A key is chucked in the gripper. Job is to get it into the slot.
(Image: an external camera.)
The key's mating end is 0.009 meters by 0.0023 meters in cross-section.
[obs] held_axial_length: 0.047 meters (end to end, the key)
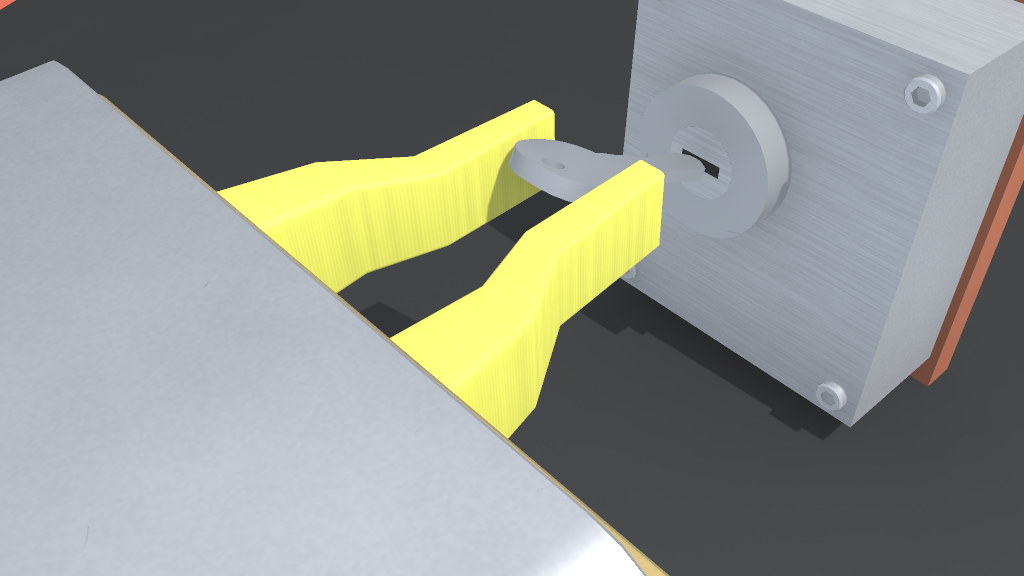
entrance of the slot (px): (700, 163)
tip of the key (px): (692, 163)
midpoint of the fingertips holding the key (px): (594, 171)
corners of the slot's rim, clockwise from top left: (682, 148), (719, 167), (717, 178), (681, 159)
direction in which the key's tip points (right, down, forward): [0.66, -0.13, 0.74]
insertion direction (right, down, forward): [0.74, -0.43, 0.53]
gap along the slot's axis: 2.4 mm
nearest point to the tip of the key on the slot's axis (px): (692, 167)
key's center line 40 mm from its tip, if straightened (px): (542, 248)
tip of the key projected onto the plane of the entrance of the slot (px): (700, 159)

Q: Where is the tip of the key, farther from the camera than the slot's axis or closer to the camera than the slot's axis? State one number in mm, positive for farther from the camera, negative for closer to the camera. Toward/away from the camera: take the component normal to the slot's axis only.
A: -0.6

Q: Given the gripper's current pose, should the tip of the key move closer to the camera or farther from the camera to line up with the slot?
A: farther

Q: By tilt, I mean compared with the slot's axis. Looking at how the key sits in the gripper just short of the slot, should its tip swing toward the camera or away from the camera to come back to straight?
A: Its tip should swing 18° toward the camera.

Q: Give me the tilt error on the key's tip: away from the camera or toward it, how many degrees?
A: Away from the camera, 18°

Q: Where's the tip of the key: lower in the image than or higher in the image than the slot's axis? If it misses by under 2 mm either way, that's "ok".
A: ok

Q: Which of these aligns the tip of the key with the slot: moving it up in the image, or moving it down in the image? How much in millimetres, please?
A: down, 0.7 mm
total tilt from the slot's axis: 22 deg
